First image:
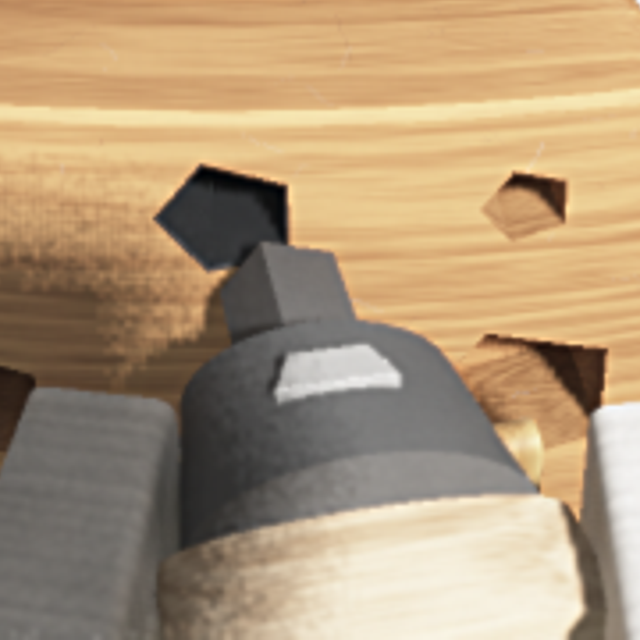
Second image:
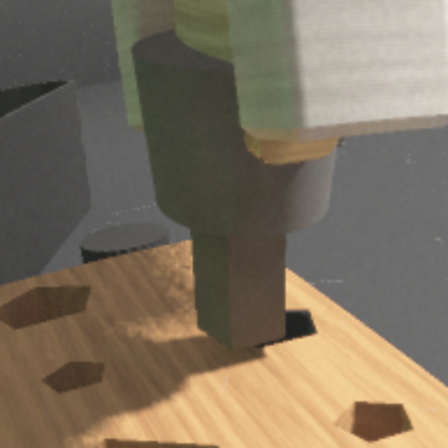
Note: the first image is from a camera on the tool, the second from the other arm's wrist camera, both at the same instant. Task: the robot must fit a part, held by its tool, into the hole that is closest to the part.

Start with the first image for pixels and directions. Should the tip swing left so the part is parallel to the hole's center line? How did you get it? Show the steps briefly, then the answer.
Tip at (282, 282)
50 mm back along its center line: (383, 598)
If it were straight, that would be at (301, 608)
The difference has a component of 82.9 px right
At about 11.88 px/mm, that's 82.9 / 11.88 = 7.0 mm
Its rear end leans asin(7.0 / 50) = 8° that way, so its tip points left
=> no

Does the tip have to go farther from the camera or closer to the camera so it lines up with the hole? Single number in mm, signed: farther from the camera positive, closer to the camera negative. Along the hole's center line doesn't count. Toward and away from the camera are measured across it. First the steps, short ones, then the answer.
The first image: tip at (282, 282), hole at (227, 219)
The second image: tip at (244, 326), hole at (271, 325)
Let g be the gap along the axis, d the offset away from the first image's camera, and s the offset to the right in the first image
s ≈ 6.1 mm
In the first image it looks 7.4 mm out along the axis: 0.59 g + 0.81 d - 0.03 s = 7.4
In the second image it looks 0.2 mm out along the axis: 0.91 g - 0.14 d - 0.39 s = 0.2
Solving: g = 3.8 mm, d = 6.6 mm
=> -6.6
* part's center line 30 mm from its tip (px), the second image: (240, 140)
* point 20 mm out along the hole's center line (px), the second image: (263, 209)
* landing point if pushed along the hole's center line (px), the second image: (245, 348)
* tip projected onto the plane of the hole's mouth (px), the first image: (281, 263)

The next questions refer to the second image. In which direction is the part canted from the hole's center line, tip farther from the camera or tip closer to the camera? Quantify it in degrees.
farther, 7°

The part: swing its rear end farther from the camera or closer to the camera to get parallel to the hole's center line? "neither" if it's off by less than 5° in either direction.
farther
